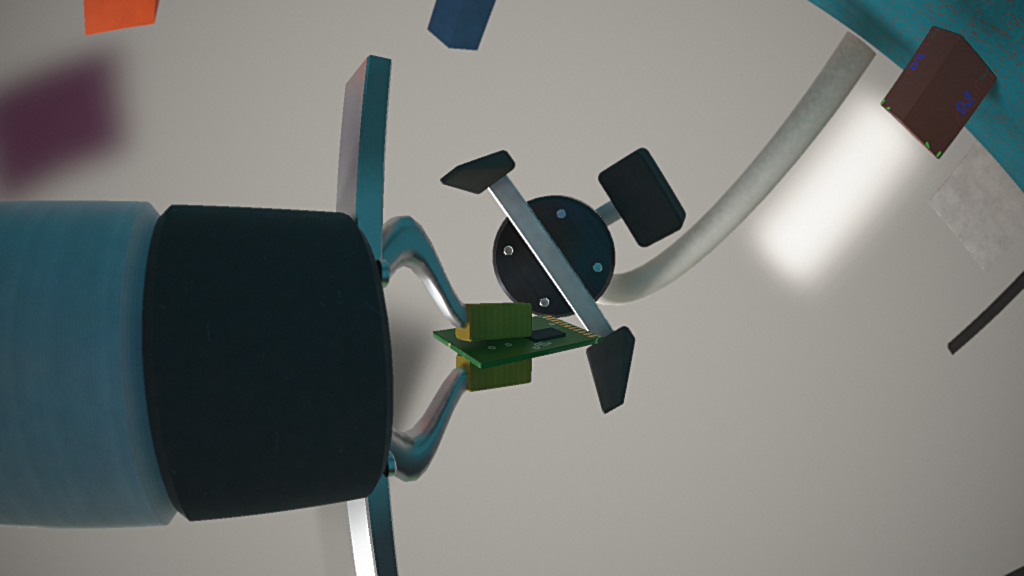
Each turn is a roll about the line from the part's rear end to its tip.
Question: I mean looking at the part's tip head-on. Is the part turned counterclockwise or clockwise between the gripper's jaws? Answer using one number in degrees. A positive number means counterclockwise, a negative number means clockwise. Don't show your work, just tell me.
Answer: 13
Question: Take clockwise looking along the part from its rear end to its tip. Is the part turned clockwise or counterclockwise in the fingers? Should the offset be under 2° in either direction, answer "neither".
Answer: clockwise
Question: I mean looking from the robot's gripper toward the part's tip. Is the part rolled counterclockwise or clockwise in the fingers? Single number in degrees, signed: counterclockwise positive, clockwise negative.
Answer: -13
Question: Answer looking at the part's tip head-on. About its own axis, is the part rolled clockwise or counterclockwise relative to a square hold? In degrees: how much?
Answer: counterclockwise, 13°
